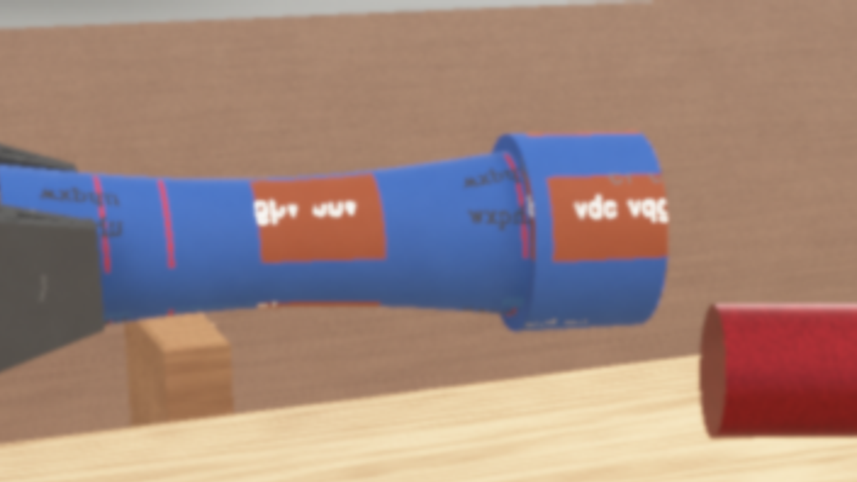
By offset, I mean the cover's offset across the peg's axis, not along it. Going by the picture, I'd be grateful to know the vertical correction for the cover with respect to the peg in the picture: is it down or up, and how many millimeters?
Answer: Down, 18.9 mm
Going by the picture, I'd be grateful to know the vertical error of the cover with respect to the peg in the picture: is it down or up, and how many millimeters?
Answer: Up, 18.9 mm
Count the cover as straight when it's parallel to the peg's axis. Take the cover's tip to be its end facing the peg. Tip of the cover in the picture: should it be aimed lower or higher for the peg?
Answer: lower
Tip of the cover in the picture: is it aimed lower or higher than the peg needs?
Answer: higher
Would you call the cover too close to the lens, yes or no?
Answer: Yes
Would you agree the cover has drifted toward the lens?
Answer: Yes
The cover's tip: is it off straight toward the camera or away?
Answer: Away, by 9.3°.
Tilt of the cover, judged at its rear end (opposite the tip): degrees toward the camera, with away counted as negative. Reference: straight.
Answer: 9.3°
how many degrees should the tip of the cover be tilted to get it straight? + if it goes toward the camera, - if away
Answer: +9.3°
